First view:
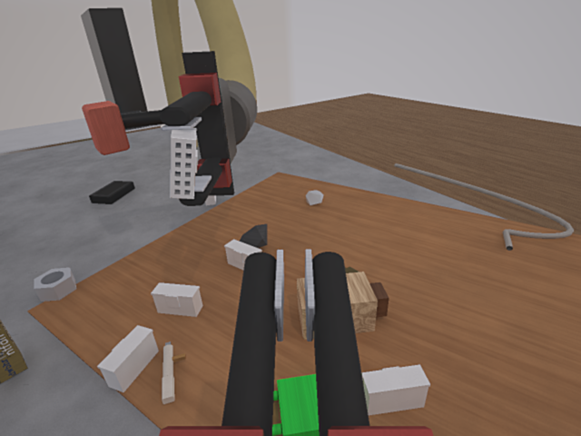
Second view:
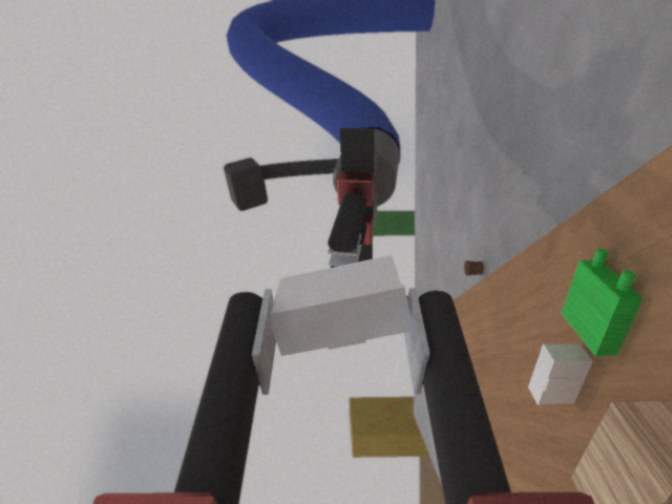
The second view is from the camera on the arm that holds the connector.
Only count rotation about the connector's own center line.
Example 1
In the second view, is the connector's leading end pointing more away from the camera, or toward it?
Away
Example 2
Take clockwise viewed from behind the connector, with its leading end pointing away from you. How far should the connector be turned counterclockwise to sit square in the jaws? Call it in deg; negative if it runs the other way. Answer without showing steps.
-12.5
